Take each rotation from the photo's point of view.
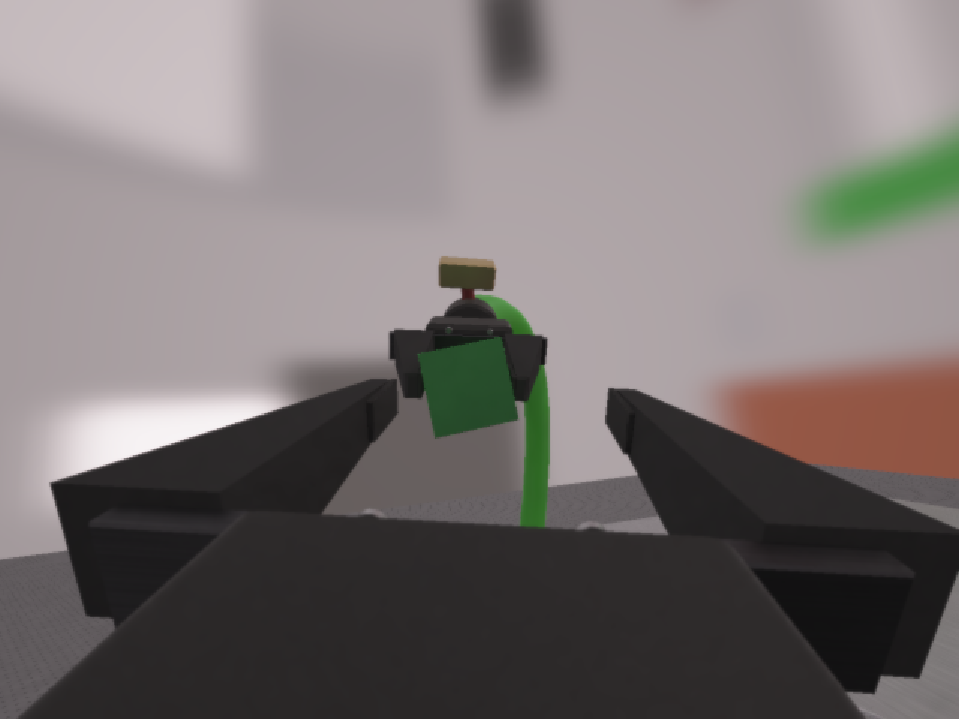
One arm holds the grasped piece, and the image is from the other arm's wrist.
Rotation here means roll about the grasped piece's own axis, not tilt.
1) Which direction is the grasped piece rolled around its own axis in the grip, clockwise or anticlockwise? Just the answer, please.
anticlockwise
